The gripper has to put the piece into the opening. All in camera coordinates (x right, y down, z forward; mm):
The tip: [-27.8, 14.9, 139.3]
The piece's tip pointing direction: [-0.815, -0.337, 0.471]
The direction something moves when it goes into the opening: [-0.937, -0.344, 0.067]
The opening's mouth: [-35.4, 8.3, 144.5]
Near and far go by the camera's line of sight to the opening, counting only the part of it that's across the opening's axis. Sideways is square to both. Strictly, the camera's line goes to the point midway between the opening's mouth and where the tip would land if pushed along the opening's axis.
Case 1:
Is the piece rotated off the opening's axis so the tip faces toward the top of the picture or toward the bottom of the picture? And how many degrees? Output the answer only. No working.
5.6° up

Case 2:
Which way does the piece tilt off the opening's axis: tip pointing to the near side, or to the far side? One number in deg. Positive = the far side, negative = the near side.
23.7

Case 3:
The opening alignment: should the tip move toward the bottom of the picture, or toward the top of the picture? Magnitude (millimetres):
4 mm up

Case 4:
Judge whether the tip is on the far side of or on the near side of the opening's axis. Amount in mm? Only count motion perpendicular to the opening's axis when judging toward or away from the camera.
4 mm to the near side
